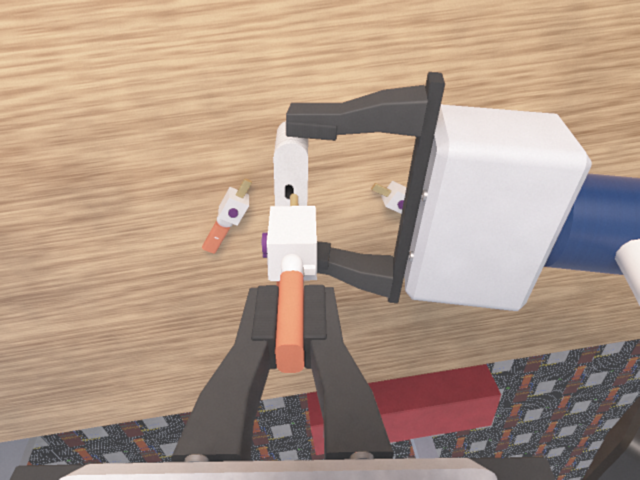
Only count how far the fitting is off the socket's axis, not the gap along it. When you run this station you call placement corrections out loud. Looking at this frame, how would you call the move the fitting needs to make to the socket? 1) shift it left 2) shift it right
1

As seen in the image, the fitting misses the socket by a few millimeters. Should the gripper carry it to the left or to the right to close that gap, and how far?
To the left, 3 mm

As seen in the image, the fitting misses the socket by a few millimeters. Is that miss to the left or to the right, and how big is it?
To the right, 3 mm
